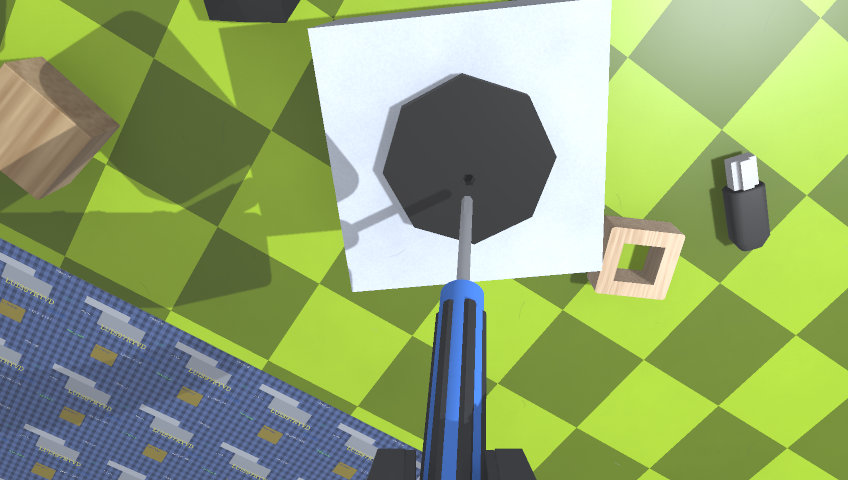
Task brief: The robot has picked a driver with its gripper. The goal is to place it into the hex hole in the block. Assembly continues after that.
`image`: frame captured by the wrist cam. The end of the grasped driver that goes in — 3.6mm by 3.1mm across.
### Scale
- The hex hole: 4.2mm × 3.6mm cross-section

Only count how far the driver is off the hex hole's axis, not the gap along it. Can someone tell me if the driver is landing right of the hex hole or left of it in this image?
It's landing left of it.

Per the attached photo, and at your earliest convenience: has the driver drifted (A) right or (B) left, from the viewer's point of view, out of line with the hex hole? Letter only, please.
B

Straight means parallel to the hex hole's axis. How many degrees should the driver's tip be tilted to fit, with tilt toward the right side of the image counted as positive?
-9°

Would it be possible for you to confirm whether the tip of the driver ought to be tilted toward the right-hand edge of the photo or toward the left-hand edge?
It ought to be tilted toward the left-hand edge.

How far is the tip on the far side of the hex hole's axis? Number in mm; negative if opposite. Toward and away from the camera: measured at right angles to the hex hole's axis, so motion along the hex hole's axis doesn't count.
+3

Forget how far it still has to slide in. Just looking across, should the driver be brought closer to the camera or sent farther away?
closer

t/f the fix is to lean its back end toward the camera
true
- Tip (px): [467, 199]
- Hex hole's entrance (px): [468, 179]
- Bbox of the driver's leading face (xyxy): [462, 195, 472, 203]
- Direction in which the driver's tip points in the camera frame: [0.09, -0.63, 0.77]
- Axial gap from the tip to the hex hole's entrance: 9 mm
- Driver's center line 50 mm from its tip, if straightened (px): [481, 268]
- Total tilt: 16°
